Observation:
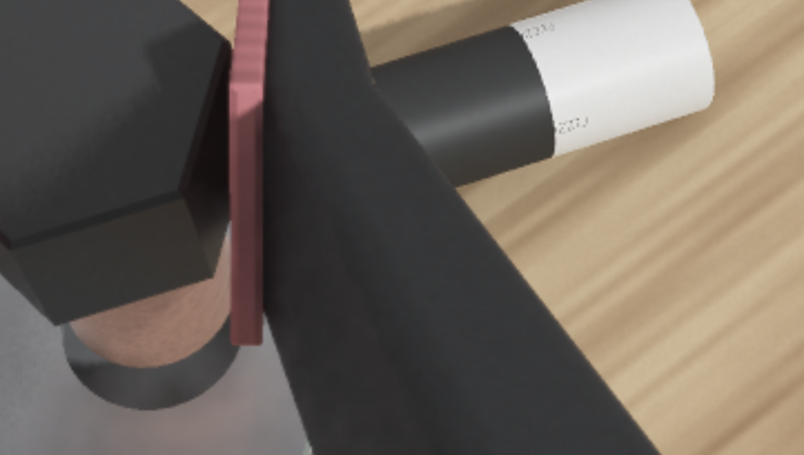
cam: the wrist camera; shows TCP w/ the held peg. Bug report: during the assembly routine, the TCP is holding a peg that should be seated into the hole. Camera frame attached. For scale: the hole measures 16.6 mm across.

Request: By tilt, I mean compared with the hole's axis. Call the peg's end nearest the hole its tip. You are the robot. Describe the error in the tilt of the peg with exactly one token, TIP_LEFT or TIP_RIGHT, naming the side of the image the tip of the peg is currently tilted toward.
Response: TIP_RIGHT
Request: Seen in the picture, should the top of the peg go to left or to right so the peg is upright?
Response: right
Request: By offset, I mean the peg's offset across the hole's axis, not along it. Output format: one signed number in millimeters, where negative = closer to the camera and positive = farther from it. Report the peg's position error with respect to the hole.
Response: 1.2
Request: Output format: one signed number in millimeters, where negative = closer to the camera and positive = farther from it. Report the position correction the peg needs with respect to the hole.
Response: -1.2
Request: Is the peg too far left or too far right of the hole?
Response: right
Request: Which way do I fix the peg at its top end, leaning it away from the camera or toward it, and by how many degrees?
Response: Away from the camera, 3°
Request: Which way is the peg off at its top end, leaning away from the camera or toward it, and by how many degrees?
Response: Toward the camera, 3°
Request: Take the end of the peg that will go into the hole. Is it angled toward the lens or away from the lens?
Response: Away from the lens
